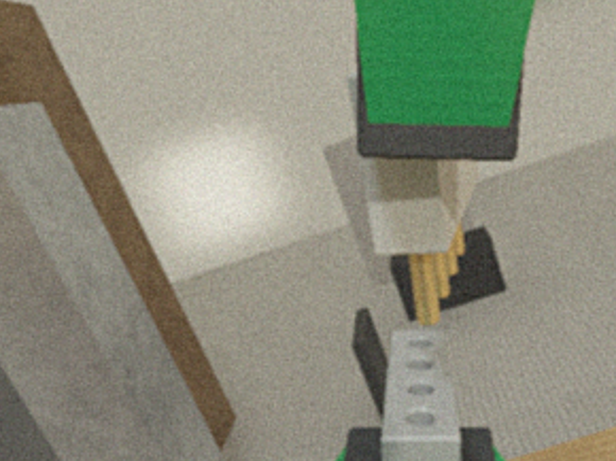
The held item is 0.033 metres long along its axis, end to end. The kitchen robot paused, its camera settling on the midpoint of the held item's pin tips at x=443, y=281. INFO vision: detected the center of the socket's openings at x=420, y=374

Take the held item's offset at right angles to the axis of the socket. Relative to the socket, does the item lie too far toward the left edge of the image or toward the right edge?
It lies too far toward the right edge.
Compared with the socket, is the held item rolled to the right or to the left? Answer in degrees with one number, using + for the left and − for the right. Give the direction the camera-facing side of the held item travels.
12.4
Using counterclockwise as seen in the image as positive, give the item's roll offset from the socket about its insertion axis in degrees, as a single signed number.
-12.4
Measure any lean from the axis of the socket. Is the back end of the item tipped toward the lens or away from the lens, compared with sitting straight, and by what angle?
Toward the lens, 5.1°
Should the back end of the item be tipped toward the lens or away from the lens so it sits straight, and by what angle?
Away from the lens, 5.1°
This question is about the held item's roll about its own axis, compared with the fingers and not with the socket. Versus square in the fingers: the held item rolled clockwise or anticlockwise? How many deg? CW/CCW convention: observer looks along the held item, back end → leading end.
12.7° clockwise
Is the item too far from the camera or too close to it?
Too far from the camera, by 2.7 mm.
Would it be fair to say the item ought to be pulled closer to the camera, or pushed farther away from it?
pulled
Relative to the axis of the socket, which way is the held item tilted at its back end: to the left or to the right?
Left
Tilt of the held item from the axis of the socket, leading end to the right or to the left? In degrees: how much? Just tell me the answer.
6.9° right
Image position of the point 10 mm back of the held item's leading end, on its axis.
x=436, y=220
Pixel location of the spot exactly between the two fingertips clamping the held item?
x=431, y=135
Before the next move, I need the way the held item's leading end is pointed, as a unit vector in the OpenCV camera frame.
[0.12, 0.91, 0.39]
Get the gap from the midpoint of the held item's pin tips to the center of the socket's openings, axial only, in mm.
14.5
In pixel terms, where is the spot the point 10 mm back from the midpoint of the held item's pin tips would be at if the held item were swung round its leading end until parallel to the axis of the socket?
x=444, y=218
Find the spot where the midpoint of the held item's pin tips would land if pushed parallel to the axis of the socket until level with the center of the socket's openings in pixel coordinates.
x=442, y=366
